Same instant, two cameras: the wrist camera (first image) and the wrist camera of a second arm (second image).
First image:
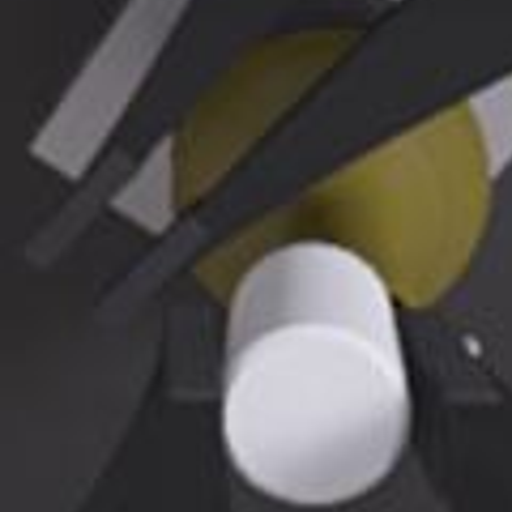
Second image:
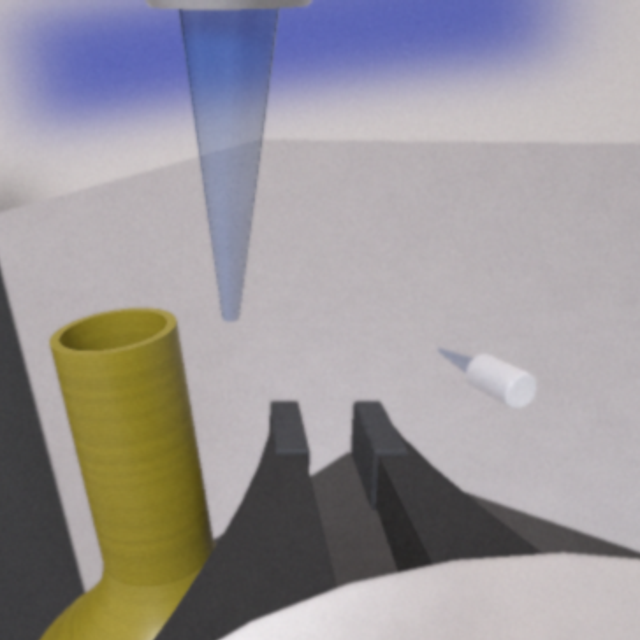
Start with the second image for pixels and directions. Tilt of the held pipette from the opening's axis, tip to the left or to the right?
left
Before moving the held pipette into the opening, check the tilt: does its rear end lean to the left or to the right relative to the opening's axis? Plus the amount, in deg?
right, 7 deg
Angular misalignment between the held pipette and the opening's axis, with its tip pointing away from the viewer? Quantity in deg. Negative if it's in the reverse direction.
3
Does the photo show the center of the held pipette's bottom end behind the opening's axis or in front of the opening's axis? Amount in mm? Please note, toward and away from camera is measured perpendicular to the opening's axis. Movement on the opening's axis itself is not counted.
in front, 7.2 mm
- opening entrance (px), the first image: (365, 333)
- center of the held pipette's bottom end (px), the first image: (308, 245)
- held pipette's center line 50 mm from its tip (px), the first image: (310, 345)
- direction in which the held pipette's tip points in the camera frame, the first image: [0.11, -0.31, 0.94]
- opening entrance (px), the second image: (113, 329)
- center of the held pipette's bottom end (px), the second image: (230, 318)
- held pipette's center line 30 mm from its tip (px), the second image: (229, 89)
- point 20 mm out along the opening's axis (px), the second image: (85, 193)
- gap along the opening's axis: 1.3 mm
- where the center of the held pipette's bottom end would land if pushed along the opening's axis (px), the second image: (231, 327)
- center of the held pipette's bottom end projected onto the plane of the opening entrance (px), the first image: (308, 242)
